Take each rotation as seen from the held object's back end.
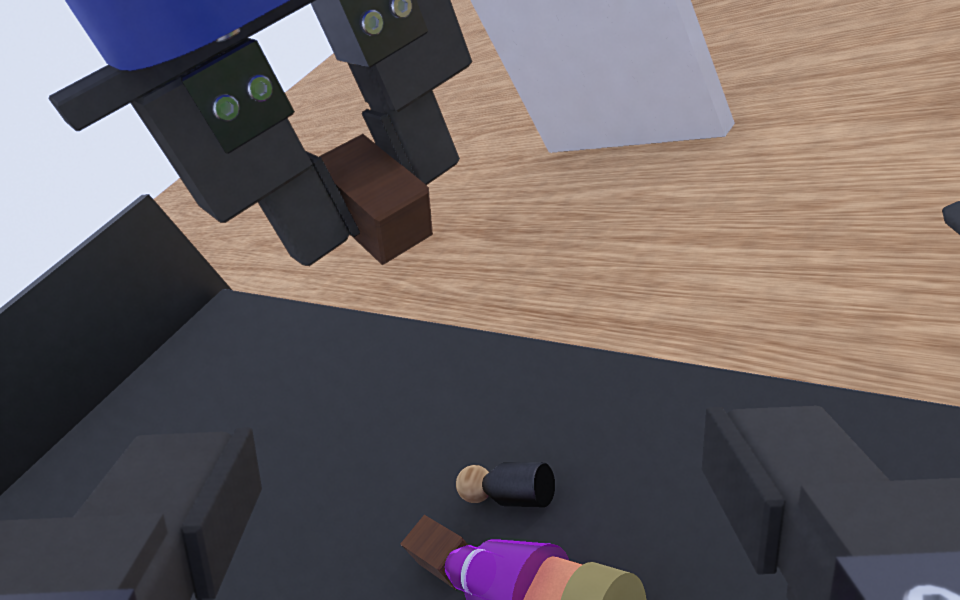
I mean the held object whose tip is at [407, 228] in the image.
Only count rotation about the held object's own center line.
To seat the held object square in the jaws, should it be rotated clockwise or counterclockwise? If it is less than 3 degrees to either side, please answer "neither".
Clockwise
